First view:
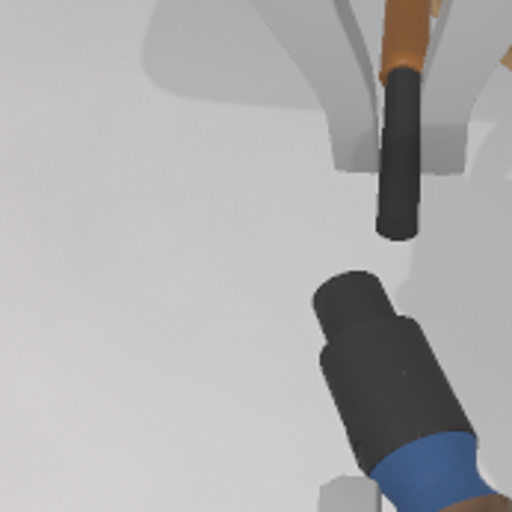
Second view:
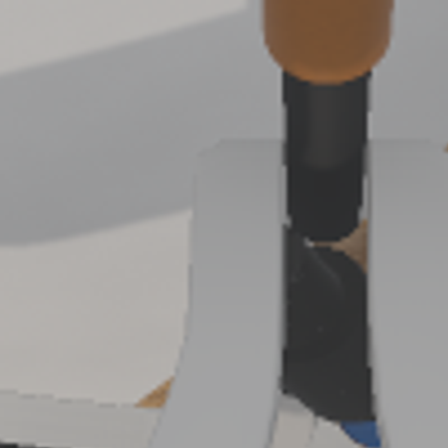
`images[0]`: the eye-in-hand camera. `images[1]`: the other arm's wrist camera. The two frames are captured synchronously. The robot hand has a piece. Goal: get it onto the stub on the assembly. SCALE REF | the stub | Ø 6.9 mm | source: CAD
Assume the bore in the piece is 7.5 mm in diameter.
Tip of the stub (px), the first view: (397, 229)
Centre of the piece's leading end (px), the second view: (251, 261)
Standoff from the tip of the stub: 12.6 mm

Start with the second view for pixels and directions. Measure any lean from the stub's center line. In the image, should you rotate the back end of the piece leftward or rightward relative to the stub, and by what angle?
Leftward, 23°
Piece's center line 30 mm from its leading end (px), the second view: (360, 365)
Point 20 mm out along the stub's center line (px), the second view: (323, 284)
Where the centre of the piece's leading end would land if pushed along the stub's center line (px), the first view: (351, 227)
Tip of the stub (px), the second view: (324, 212)
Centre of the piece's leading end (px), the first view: (346, 293)
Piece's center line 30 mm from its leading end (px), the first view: (420, 456)
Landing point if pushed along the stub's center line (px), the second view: (246, 214)

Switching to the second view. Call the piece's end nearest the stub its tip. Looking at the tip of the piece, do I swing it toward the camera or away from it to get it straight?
Toward

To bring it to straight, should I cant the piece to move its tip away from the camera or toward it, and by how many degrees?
Tip toward the camera, 8°

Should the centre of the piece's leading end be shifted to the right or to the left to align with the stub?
Right

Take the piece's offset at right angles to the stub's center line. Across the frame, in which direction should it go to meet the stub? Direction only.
right
